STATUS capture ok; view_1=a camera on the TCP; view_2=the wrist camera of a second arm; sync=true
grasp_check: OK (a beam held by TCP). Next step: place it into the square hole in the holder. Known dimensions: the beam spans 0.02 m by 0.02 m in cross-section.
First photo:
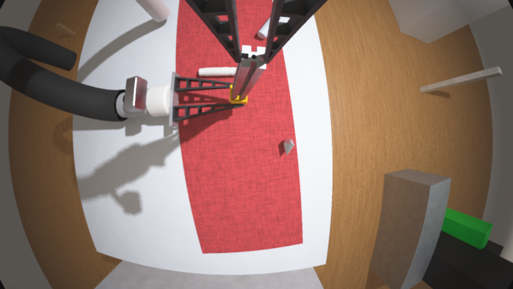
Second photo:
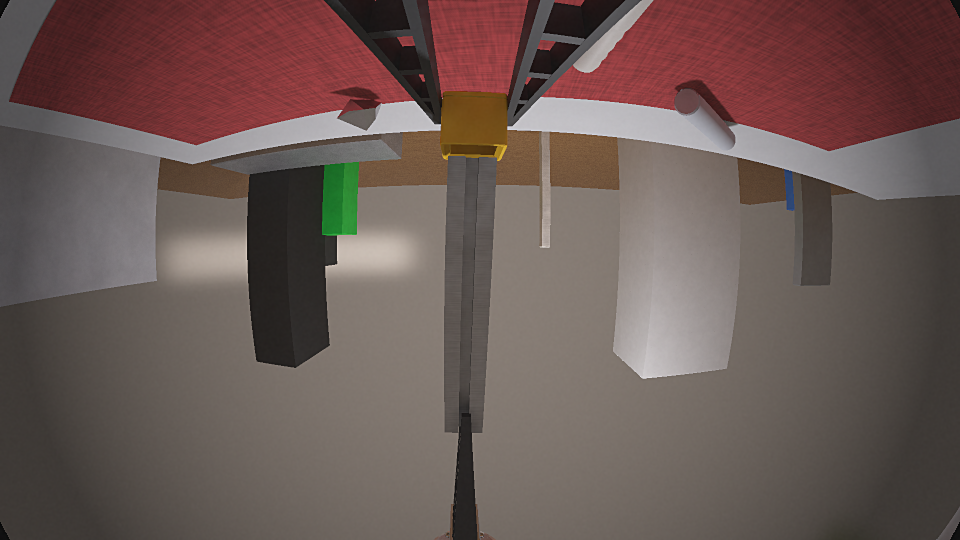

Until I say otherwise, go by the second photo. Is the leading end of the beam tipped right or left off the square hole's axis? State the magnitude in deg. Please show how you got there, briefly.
Leading end at (472, 158)
50 mm back along its center line: (467, 269)
If it were straight, that would be at (469, 272)
The difference has a component of 1.5 px left
At about 2.25 px/mm, that's 1.5 / 2.25 = 0.7 mm
Its back end leans asin(0.7 / 50) = 1° that way, so its leading end points right
So: 1° right

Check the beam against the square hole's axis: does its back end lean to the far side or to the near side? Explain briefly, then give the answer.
If it were straight, the beam would be seen about 76° from end-on
It's seen about 85° from end-on
Its back end leans 85 - 76 = 9° to the far side, so its leading end points to the near side
So: far side
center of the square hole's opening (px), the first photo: (238, 92)
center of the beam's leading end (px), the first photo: (238, 92)
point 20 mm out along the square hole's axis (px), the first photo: (237, 89)
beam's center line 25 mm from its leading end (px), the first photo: (240, 88)
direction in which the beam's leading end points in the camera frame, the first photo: [-0.19, -0.06, 0.98]
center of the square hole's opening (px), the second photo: (472, 152)
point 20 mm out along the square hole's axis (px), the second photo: (471, 197)
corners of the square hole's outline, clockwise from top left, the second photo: (448, 145), (498, 147), (494, 159), (450, 158)
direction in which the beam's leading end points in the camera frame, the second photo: [0.04, -0.97, -0.24]
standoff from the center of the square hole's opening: 2.7 mm
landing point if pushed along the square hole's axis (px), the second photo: (472, 152)
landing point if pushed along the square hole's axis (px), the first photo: (238, 93)
